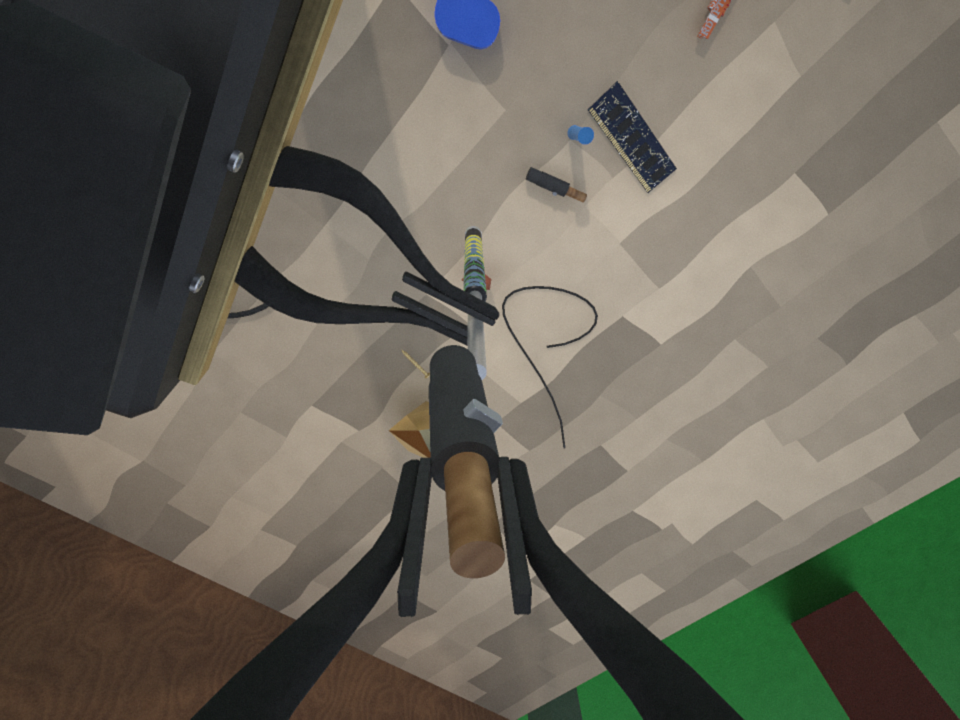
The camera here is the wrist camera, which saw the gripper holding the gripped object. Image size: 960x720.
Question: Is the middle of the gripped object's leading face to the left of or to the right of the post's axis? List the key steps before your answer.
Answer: Leading end at [452, 365], post at [476, 372]
Gap along the axis ≈ 2.1 mm
Pushed straight on, it lands at [453, 361]
Its miss has a component of 23.9 px left
Scale that way ≈ 3.76 px/mm
Offset = 23.9 / 3.76 = 6.4 mm
So: left

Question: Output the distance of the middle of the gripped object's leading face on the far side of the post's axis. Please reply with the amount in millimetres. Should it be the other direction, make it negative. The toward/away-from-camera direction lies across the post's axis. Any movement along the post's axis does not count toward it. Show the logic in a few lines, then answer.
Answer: Leading end at [452, 365], post at [476, 372]
Gap along the axis ≈ 2.1 mm
Pushed straight on, it lands at [453, 361]
Its miss has a component of 11.0 px to the near side
Scale that way ≈ 3.27 px/mm
Offset = 11.0 / 3.27 = 3.4 mm
So: -3.4

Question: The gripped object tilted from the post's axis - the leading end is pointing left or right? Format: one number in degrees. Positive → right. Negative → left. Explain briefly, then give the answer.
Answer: Leading end at [452, 365]
50 mm back along its center line: [471, 512]
If it were straight, that would be at [443, 512]
The difference has a component of 28.5 px right
At about 6.02 px/mm, that's 28.5 / 6.02 = 4.7 mm
Its back end leans asin(4.7 / 50) = 5° that way, so its leading end points left
So: -5
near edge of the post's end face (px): [477, 364]
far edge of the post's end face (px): [476, 381]
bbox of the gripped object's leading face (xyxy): [429, 344, 475, 384]
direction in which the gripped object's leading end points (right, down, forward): [-0.11, -0.47, 0.87]
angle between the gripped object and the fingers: 12 degrees
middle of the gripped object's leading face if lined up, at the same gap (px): [477, 376]
